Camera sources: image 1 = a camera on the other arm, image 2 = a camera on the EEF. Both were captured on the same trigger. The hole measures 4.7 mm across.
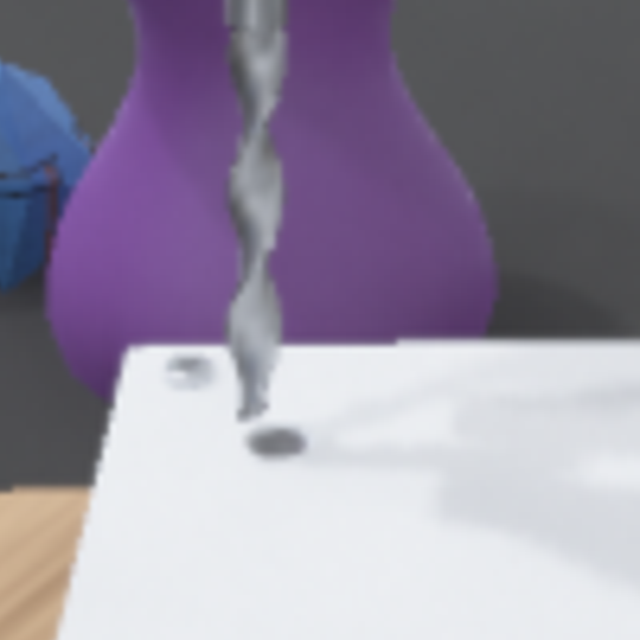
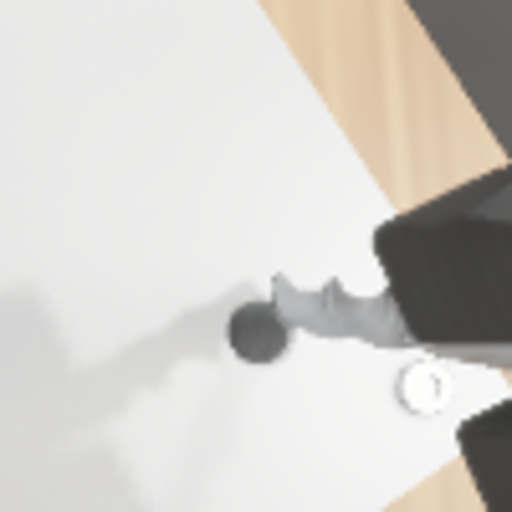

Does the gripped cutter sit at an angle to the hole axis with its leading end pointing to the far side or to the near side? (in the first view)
Near side

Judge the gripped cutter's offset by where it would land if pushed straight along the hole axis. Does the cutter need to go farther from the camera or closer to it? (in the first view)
Farther from the camera, by 1.0 mm.

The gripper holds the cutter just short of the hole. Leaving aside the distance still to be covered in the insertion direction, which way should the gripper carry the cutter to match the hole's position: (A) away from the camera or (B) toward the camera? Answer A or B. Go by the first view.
A

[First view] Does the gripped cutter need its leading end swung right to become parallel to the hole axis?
Yes

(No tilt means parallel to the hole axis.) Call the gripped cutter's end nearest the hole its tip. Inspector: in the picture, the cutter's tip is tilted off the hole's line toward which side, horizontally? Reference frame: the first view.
Left

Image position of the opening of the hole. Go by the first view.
(278, 439)

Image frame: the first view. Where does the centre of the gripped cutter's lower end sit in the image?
(252, 411)

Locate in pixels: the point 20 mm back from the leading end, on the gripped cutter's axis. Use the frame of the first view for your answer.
(255, 161)

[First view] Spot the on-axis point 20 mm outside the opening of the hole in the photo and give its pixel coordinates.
(270, 205)

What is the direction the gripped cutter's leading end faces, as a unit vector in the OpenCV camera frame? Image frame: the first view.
[-0.04, 0.97, 0.24]

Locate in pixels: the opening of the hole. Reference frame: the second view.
(260, 331)

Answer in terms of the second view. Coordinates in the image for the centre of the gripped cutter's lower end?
(284, 301)

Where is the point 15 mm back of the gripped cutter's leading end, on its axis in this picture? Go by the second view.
(360, 311)

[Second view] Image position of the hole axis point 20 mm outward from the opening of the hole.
(348, 311)

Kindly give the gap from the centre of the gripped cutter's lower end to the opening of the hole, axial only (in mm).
3.2 mm

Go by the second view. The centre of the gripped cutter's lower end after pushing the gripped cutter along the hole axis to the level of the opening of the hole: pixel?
(271, 304)

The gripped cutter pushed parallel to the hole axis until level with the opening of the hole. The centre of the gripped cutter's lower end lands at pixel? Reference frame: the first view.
(253, 447)

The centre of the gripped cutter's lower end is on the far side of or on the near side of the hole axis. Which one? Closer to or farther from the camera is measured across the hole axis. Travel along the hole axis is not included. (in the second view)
Far side

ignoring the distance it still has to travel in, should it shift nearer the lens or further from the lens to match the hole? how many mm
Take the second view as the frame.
nearer the lens, 1.3 mm
